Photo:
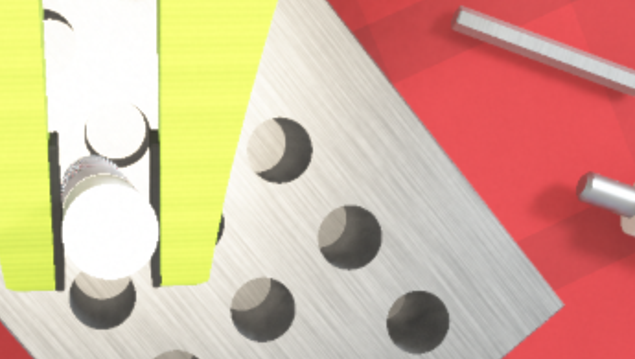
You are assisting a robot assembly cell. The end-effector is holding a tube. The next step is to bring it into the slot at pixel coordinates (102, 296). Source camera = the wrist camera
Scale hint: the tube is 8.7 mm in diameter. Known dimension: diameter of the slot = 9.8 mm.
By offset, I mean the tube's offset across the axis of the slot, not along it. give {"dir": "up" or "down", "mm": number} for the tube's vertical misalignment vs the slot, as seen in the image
{"dir": "up", "mm": 16.8}

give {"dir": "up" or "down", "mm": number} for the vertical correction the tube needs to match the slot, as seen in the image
{"dir": "down", "mm": 16.8}

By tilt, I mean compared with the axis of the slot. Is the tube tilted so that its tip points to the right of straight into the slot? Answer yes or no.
no

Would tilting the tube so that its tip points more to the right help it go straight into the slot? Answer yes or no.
yes

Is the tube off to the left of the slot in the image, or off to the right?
It's off to the left.

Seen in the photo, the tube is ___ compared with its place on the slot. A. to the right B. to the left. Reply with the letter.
B

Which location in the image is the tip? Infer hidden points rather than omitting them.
(92, 185)

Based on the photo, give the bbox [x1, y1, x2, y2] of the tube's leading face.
[64, 157, 120, 213]

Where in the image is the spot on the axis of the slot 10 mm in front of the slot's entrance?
(102, 309)

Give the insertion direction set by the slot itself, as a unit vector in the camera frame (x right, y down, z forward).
[-0.12, -0.09, 0.99]

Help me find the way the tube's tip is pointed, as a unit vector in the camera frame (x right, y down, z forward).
[-0.16, -0.09, 0.98]

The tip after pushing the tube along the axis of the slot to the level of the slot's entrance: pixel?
(92, 182)
